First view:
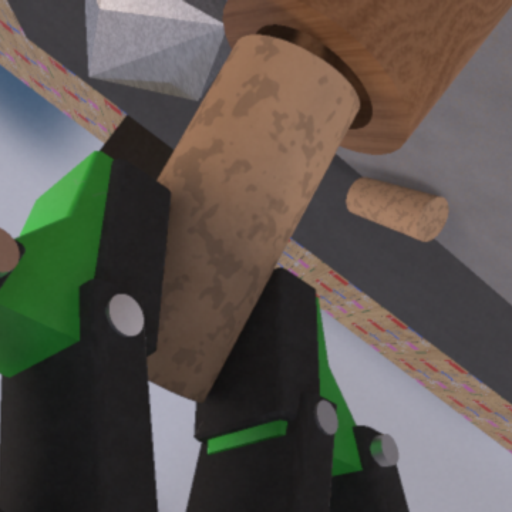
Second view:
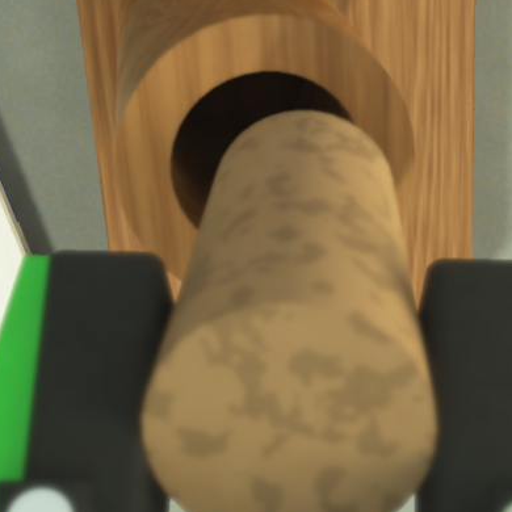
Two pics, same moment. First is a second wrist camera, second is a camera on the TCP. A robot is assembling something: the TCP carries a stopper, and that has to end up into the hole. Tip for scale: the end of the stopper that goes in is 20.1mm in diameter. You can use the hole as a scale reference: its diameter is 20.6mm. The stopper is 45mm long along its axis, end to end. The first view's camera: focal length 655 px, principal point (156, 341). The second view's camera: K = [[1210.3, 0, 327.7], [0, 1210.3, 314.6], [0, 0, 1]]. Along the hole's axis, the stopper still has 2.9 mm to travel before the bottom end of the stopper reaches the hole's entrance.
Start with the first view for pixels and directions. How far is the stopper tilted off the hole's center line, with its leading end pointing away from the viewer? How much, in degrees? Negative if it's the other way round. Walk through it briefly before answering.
If it were straight, the stopper would be seen about 67° from end-on
It's seen about 69° from end-on
Its tail end leans 69 - 67 = 2° away from the viewer, so its leading end points toward the viewer
Answer: -2
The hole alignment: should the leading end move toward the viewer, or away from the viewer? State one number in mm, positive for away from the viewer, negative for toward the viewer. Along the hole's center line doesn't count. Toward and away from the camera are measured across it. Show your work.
The first view: leading end at (296, 78), hole at (311, 79)
The second view: leading end at (304, 197), hole at (267, 166)
Let g be the gap along the axis, d the offset away from the first view's camera, and s the offset to the right in the first view
s ≈ -1.8 mm
In the first view it looks 1.1 mm out along the axis: 0.92 g + 0.4 d = 1.1
In the second view it looks 4.3 mm out along the axis: 0.33 g - 0.92 d + 0.21 s = 4.3
Solving: g = 2.9 mm, d = -4.0 mm
Answer: 4.0
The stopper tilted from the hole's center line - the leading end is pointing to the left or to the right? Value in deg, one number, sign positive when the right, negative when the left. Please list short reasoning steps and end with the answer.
Leading end at (296, 78)
30 mm back along its center line: (189, 271)
If it were straight, that would be at (161, 252)
The difference has a component of 33.8 px to the right
At about 7.21 px/mm, that's 33.8 / 7.21 = 4.7 mm
Its tail end leans asin(4.7 / 30) = 9° that way, so its leading end points to the left
Answer: -9
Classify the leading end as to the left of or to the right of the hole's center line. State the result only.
left
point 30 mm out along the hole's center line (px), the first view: (182, 245)
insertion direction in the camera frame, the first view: [0.61, -0.79, -0.02]
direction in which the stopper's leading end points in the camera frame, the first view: [0.48, -0.87, -0.07]
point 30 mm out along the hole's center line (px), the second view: (304, 279)
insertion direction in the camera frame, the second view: [-0.15, -0.43, 0.89]
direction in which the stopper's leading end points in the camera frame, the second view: [0.01, -0.47, 0.88]
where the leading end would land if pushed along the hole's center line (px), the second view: (300, 188)
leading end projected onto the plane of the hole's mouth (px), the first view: (309, 61)
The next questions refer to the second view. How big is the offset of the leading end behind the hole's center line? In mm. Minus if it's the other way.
3.6
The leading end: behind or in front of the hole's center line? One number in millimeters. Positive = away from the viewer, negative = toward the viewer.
3.6
